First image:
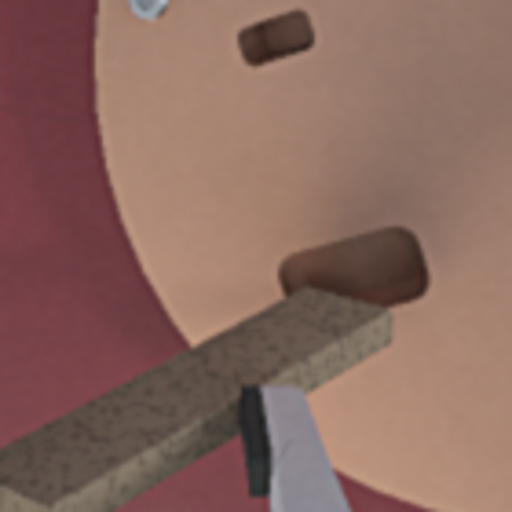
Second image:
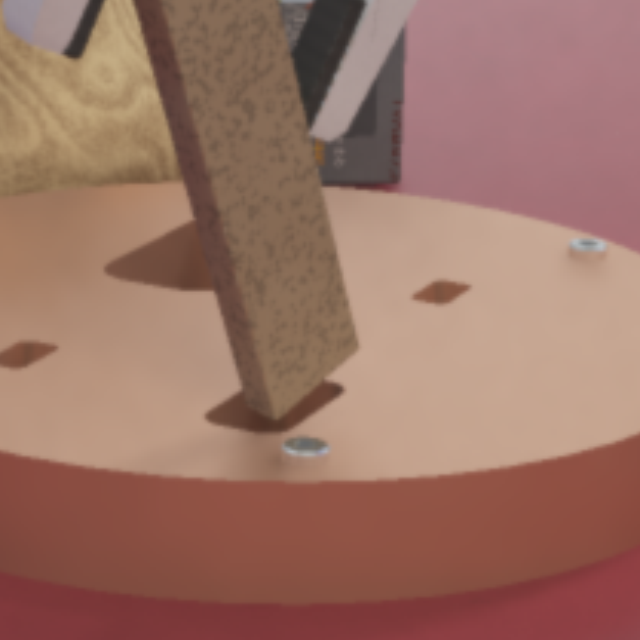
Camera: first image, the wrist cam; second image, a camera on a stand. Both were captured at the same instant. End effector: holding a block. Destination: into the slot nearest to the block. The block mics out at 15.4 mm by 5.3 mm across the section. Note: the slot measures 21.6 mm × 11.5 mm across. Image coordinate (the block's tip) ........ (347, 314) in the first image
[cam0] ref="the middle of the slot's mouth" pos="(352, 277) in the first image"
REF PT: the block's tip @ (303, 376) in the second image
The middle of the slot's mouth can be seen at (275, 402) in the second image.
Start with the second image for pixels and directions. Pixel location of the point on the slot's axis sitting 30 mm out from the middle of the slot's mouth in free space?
(280, 160)
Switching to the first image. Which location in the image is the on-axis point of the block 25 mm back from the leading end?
(234, 378)
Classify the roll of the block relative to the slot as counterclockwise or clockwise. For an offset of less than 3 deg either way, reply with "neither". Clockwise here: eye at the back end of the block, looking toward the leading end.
Clockwise
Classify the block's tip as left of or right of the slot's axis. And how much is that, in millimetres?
0.5 mm right
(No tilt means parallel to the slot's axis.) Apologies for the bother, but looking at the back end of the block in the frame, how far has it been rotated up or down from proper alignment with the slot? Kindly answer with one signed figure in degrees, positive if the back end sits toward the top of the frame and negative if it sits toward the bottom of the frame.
-7°
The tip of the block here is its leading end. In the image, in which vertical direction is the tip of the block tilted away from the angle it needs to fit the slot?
Up
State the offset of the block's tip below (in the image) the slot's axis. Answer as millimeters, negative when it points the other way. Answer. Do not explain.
4.3
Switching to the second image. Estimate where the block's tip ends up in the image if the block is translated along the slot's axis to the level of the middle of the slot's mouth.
(302, 411)
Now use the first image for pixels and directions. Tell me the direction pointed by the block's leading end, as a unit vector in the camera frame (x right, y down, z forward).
[0.68, -0.37, 0.63]
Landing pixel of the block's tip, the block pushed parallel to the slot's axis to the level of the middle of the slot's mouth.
(354, 305)
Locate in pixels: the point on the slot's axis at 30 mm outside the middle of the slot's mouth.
(303, 342)
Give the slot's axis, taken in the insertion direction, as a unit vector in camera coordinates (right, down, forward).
[0.33, -0.35, 0.88]
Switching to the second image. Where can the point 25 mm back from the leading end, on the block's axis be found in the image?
(261, 212)
